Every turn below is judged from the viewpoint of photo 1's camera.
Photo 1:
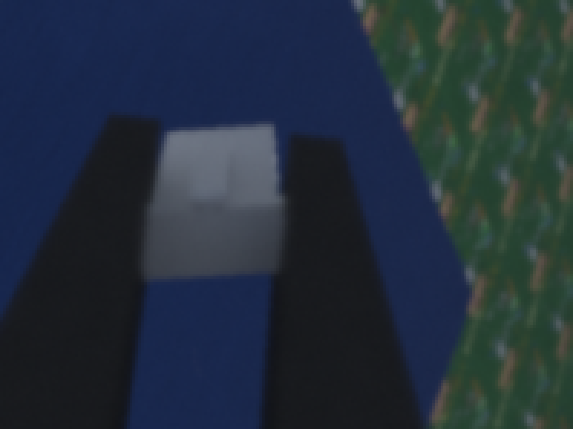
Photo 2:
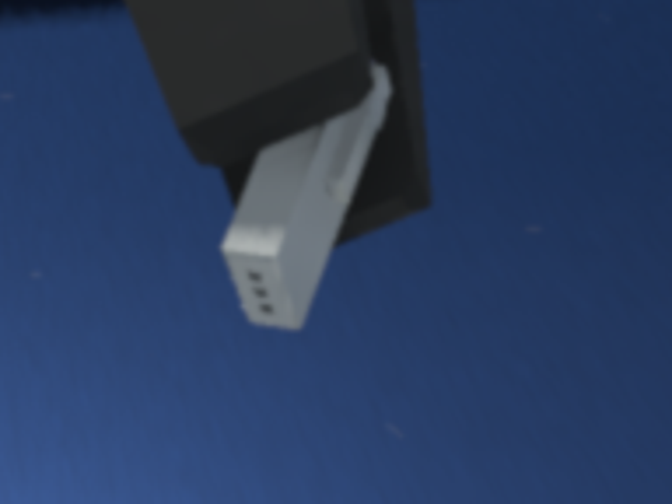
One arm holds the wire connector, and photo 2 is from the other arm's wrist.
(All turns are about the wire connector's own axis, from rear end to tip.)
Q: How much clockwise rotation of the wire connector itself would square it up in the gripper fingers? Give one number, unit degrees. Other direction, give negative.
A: 11
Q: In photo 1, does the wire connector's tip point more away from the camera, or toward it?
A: away
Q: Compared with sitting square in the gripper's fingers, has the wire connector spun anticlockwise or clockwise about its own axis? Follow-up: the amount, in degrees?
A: anticlockwise, 11°
